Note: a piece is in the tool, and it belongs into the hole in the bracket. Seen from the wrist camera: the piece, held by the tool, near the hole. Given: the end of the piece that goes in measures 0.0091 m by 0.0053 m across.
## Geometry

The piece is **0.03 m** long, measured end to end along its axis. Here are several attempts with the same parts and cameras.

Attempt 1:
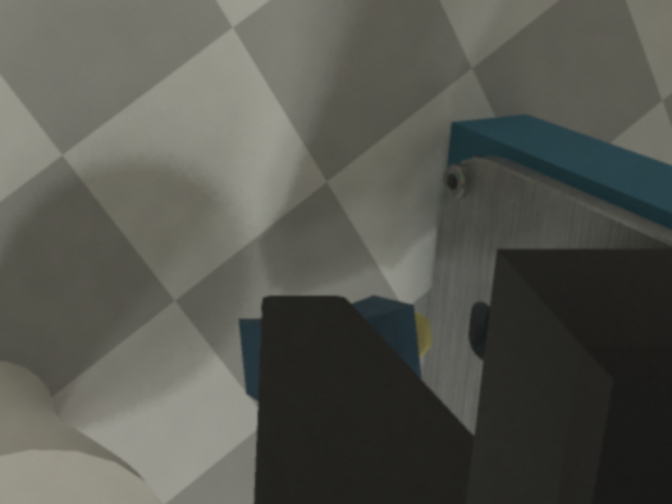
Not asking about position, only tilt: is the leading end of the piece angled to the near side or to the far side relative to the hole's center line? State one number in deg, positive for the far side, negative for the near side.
0

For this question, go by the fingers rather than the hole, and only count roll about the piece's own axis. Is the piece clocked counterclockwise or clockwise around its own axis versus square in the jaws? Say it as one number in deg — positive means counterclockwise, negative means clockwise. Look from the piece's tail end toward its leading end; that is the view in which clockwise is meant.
+18

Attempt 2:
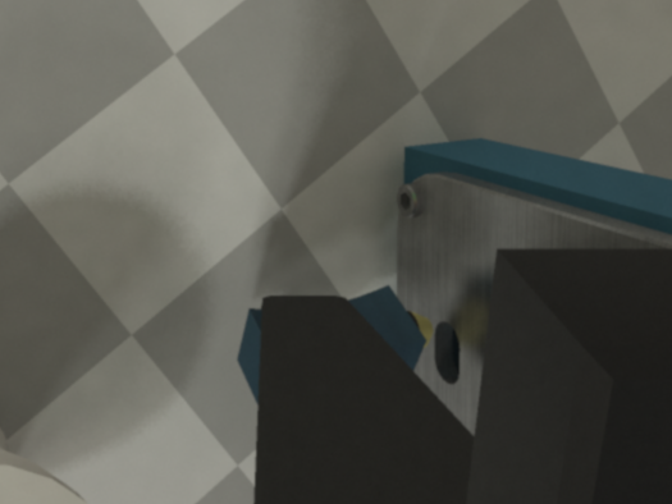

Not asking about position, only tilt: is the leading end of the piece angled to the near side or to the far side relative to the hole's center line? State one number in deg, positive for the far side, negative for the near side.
0

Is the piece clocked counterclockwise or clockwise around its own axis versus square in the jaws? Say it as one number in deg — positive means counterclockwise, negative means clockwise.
-20

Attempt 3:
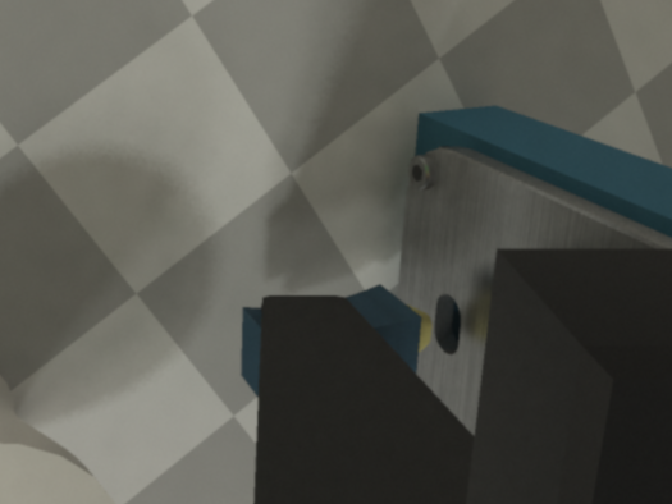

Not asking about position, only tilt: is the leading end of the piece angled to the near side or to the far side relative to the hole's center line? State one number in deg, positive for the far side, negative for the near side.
0

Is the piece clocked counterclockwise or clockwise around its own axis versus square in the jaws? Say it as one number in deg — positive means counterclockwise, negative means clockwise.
0
